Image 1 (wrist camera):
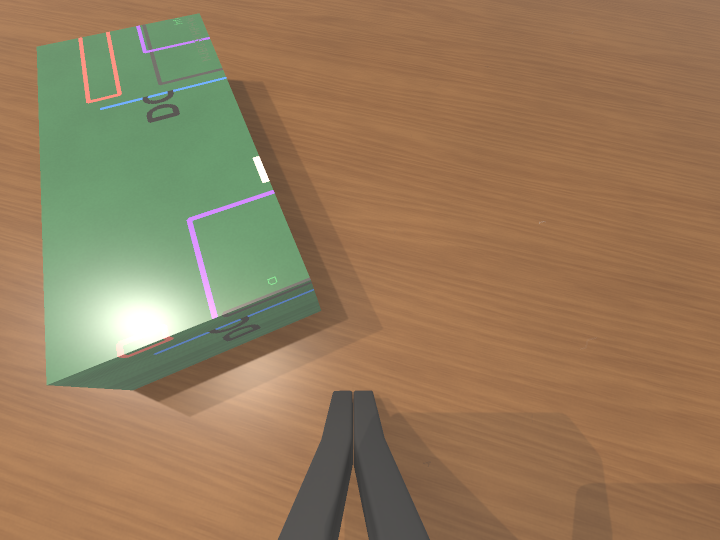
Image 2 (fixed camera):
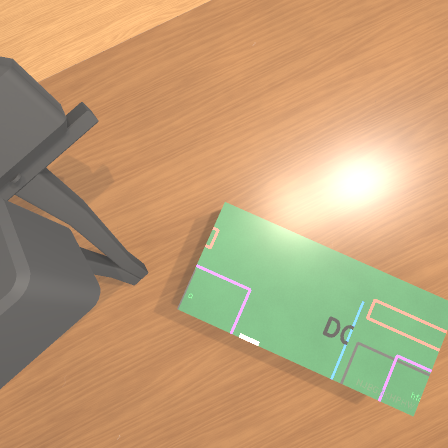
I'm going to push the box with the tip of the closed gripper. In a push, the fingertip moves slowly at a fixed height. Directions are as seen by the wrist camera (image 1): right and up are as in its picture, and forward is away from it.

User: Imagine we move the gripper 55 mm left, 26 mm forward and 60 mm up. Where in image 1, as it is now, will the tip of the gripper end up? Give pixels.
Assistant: (228, 240)

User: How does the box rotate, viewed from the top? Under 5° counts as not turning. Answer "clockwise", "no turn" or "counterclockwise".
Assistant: no turn

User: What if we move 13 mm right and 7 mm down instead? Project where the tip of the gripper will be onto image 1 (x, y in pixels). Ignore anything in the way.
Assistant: (390, 424)

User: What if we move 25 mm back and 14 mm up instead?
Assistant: (350, 393)
